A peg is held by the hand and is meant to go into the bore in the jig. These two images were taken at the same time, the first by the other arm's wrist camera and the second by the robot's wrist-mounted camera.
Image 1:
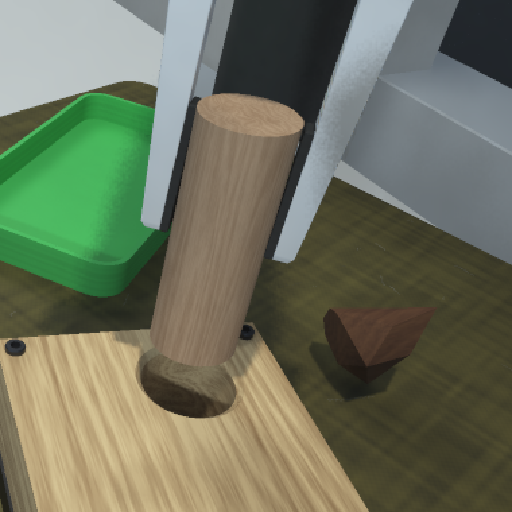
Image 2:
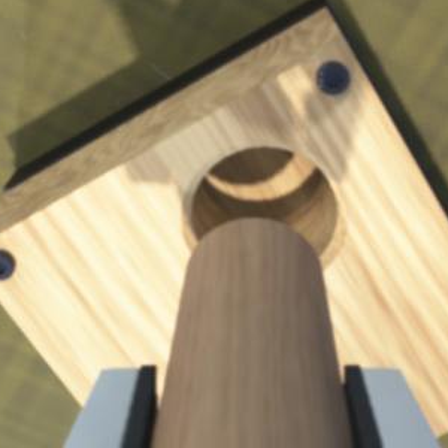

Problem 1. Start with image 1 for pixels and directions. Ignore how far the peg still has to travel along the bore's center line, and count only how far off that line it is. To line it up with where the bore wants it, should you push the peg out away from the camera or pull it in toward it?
Push out

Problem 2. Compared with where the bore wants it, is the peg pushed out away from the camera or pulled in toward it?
Pulled in

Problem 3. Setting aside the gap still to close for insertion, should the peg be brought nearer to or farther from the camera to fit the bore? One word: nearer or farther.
farther

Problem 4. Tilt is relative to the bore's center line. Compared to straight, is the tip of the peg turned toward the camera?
Yes

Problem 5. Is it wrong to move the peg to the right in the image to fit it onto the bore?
No

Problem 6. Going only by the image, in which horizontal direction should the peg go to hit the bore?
Rightward
